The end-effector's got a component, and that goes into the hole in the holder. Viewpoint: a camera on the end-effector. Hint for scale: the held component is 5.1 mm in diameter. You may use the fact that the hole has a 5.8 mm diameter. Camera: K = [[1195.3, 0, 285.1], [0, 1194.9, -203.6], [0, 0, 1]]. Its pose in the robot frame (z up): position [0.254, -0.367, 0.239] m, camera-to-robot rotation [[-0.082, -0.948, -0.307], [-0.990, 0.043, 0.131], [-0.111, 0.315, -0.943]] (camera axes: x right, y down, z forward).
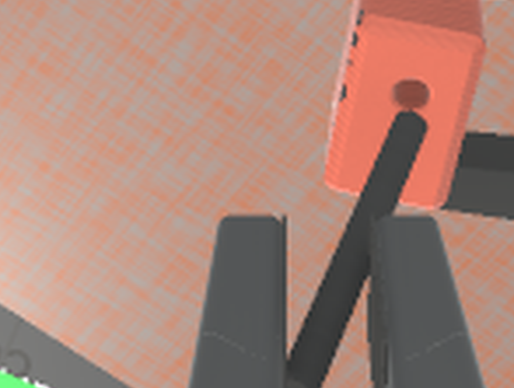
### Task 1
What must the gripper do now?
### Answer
Swing the component's back end 17° to the right and 11° toward the viewer, pivoting on its leading end. Shift the component 1.9 mm away from the viewer. Then slide it straight in.
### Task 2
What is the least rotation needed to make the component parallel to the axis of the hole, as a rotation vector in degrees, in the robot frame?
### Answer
[18, 10, 1]
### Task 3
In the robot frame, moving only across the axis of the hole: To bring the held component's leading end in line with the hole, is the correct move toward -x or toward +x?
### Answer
-x
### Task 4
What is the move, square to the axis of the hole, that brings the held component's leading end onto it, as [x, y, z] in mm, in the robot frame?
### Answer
[-1.9, 0.4, -0.1]
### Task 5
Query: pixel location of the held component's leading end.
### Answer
(412, 120)
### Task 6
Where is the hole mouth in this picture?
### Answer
(411, 95)
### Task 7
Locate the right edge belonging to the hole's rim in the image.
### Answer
(430, 96)
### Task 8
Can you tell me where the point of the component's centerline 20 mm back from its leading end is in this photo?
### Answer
(367, 226)
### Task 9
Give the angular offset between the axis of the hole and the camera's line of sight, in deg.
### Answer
35°
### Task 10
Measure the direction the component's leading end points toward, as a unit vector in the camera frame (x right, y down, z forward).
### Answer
[0.39, -0.51, 0.77]
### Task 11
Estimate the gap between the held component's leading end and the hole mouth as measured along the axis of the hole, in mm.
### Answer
8.7 mm
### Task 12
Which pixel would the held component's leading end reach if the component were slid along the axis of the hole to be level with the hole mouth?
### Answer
(413, 85)
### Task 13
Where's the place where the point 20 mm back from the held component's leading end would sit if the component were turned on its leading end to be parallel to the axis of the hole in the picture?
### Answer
(411, 213)
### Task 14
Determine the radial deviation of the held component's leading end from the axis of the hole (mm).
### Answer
2.0 mm
